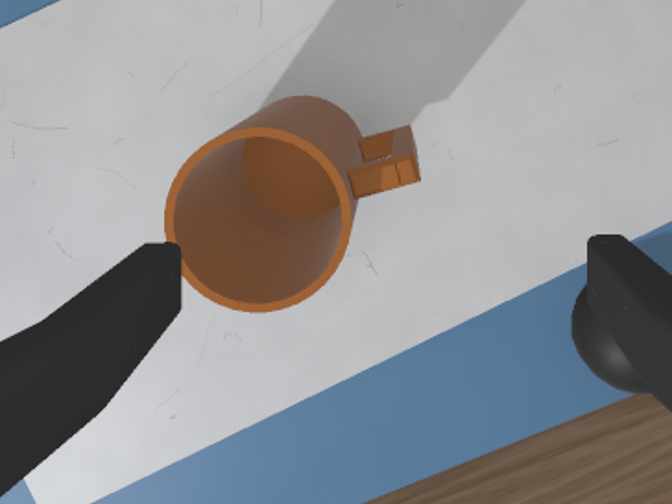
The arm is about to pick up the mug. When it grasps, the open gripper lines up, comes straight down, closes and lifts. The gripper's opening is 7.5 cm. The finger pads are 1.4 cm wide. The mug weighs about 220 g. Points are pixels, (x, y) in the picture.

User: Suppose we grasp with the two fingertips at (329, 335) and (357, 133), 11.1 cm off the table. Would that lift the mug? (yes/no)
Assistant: no
